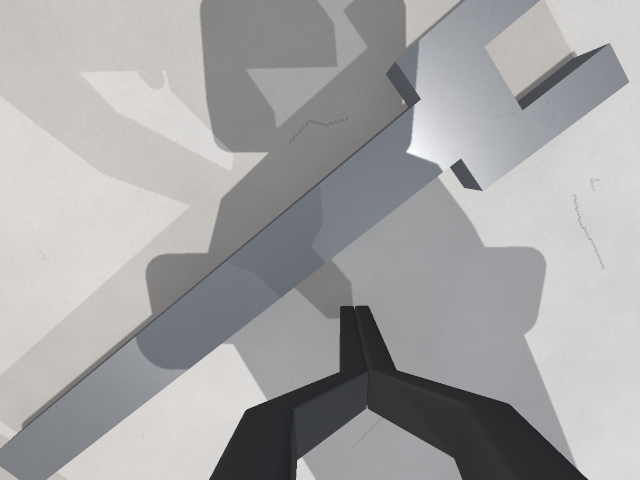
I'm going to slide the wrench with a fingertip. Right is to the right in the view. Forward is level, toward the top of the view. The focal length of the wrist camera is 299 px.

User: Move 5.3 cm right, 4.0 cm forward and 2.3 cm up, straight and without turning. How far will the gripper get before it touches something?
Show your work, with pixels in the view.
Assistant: Path of the gripper's tip: (354, 322) to (639, 200)
Height above the table: 0.4 cm to 2.7 cm
Nothing is in the way.
Answer: All the way
